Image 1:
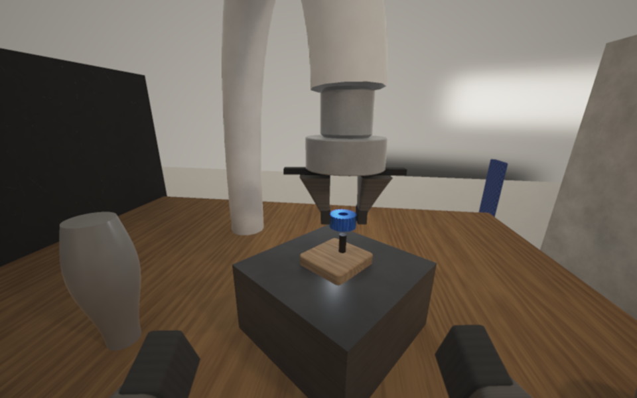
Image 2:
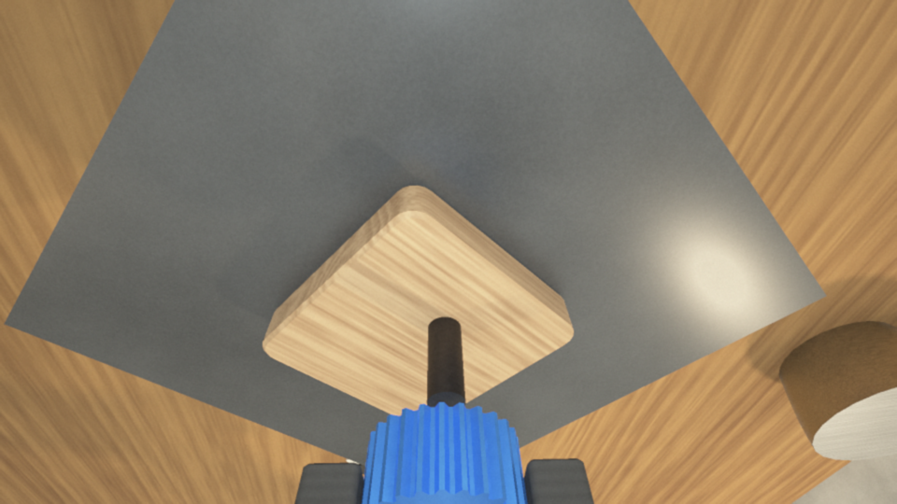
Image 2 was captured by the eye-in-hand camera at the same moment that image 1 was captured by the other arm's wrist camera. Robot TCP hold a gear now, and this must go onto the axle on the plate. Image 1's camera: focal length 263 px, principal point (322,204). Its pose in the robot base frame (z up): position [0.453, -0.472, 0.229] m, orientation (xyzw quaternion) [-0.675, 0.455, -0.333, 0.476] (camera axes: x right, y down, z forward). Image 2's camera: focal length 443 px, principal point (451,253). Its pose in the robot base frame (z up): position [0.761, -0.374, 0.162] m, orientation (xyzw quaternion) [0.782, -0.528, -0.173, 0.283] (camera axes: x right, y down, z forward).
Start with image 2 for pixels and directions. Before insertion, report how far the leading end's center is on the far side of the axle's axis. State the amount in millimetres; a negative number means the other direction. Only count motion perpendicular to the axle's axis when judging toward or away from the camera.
-0.1
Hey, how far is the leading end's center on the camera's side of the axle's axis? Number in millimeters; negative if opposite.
0.1
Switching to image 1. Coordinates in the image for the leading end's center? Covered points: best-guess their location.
(342,226)
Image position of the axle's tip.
(342,234)
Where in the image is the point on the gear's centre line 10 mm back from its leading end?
(342,217)
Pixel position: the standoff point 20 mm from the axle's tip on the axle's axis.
(343,216)
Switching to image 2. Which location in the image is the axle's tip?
(446,403)
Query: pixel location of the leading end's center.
(443,444)
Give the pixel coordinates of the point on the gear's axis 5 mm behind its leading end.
(443,472)
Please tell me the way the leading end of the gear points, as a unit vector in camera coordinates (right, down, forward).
[-0.02, -0.62, 0.79]
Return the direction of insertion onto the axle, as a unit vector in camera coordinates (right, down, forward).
[-0.03, -0.62, 0.78]
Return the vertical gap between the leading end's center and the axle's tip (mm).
8.6 mm
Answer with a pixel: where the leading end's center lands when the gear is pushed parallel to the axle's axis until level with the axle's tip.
(442,402)
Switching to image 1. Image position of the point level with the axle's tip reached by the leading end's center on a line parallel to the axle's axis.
(342,234)
